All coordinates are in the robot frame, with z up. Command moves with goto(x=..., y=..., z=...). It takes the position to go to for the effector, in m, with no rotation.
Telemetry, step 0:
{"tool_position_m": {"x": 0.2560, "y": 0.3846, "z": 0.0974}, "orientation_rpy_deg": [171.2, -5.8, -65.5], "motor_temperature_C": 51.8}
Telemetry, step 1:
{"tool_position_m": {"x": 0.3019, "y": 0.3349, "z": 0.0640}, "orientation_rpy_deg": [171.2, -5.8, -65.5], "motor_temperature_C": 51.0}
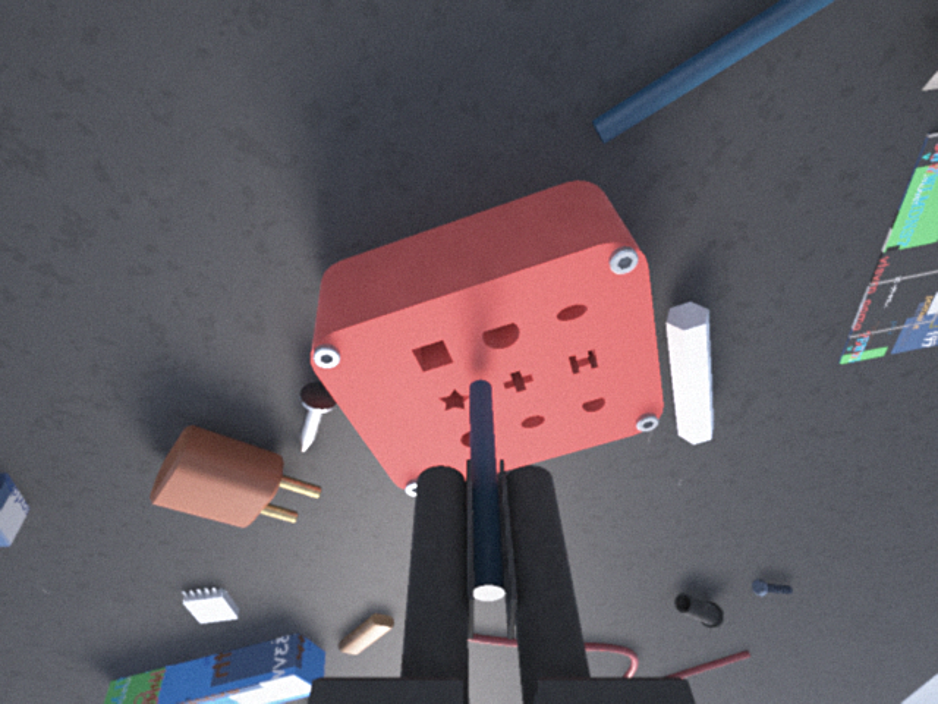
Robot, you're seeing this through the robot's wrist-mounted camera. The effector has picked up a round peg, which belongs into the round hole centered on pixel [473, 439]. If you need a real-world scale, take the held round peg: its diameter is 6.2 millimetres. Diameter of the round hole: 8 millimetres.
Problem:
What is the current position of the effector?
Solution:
{"x": 0.3019, "y": 0.3349, "z": 0.0640}
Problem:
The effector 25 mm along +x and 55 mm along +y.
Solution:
goto(x=0.3269, y=0.3899, z=0.0640)
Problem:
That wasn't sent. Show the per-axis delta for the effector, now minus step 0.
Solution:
{"x": 0.0459, "y": -0.0497, "z": -0.0334}
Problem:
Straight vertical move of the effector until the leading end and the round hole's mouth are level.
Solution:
goto(x=0.3019, y=0.3349, z=0.0615)
